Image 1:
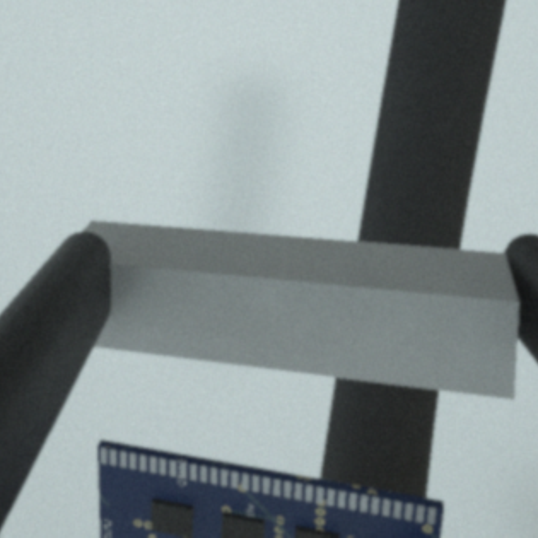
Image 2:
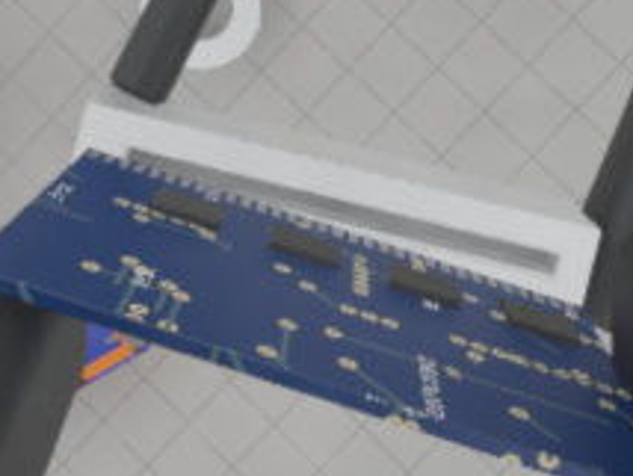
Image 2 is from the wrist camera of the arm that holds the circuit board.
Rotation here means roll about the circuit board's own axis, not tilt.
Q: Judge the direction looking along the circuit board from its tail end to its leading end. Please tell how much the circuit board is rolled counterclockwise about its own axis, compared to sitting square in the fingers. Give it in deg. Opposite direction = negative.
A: -17

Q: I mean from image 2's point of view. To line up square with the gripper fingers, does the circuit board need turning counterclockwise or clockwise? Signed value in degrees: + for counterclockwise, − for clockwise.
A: 17

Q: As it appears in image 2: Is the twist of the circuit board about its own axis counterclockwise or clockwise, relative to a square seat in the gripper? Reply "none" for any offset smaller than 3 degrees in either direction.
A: Clockwise

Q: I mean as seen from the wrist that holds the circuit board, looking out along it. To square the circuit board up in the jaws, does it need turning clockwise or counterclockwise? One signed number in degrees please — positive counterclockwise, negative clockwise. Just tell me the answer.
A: 17
